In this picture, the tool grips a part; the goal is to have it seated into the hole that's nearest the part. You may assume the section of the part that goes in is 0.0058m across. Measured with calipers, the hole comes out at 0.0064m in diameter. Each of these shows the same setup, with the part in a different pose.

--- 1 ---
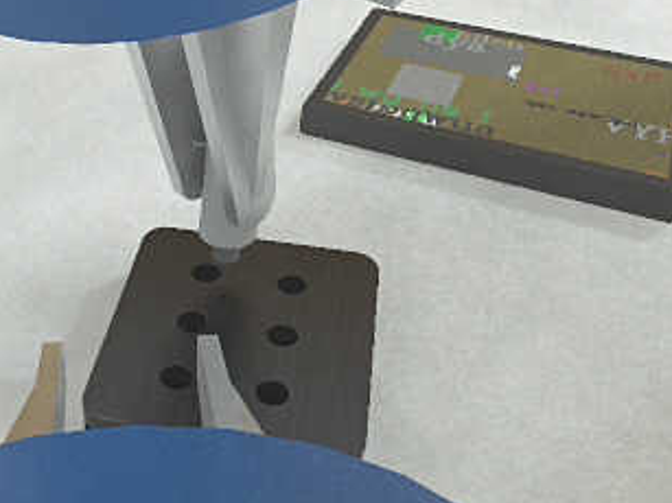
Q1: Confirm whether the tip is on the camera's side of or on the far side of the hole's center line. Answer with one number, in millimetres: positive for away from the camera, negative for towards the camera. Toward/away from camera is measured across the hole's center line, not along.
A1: -1.6
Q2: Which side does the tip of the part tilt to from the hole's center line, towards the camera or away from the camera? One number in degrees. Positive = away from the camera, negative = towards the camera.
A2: -2
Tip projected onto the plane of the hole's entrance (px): (225, 277)

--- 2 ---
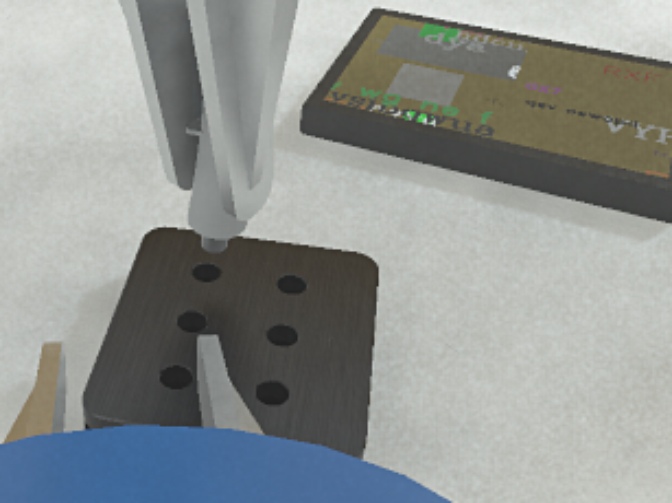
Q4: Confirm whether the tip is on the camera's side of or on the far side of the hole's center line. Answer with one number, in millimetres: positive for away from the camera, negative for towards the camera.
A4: -3.1
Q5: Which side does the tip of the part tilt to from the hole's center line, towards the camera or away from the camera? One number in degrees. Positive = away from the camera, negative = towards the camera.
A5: 0
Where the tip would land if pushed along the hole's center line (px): (212, 281)
